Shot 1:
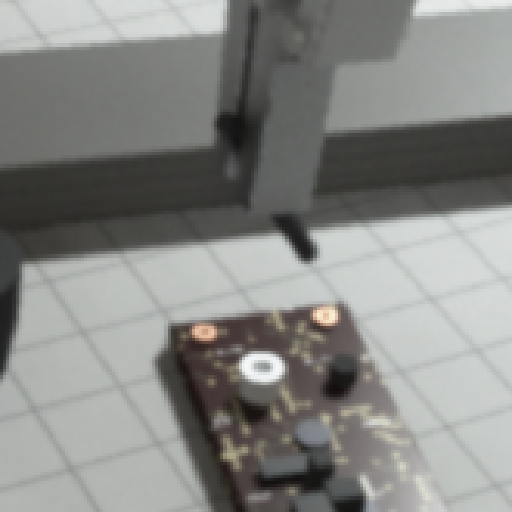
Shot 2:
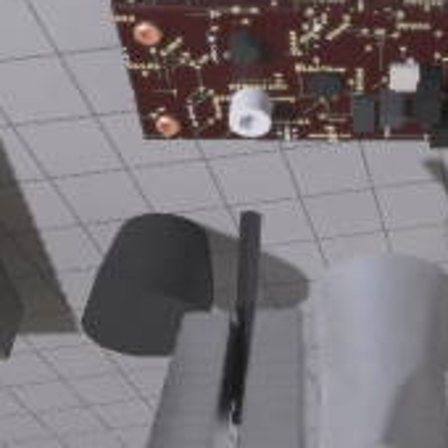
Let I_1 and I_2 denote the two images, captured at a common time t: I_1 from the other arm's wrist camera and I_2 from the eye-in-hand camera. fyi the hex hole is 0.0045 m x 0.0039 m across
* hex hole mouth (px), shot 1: (262, 366)
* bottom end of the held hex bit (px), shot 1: (309, 255)
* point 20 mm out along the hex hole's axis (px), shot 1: (270, 276)
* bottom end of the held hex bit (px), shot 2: (250, 212)
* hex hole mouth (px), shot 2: (249, 122)
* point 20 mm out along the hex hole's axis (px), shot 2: (239, 206)
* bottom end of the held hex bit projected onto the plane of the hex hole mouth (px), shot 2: (263, 102)
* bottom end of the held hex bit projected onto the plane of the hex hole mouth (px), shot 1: (296, 373)
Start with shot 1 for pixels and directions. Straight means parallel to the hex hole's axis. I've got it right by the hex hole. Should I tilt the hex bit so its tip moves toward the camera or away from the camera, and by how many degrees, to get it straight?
Tip toward the camera, 11.5°
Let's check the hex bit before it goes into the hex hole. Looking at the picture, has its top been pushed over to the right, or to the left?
Left
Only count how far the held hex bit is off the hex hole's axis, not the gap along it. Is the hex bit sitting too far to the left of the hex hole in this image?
No
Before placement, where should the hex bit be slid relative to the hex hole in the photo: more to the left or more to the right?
It should be slid more to the left.
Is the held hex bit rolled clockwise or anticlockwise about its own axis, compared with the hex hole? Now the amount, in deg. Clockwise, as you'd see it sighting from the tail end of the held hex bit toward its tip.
Hard to tell from this view: somewhere between 9.0° clockwise and 26.0° anticlockwise. A closer look or another angle would help.
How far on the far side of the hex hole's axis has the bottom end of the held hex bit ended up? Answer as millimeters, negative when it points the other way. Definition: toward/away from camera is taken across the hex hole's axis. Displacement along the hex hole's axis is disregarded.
-1
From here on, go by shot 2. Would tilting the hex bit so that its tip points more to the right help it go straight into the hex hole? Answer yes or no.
yes
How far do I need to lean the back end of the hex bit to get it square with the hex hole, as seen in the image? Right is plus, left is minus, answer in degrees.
-4.4°
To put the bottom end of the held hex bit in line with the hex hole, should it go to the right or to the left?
left
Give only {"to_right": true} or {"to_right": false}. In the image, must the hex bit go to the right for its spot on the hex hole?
{"to_right": false}
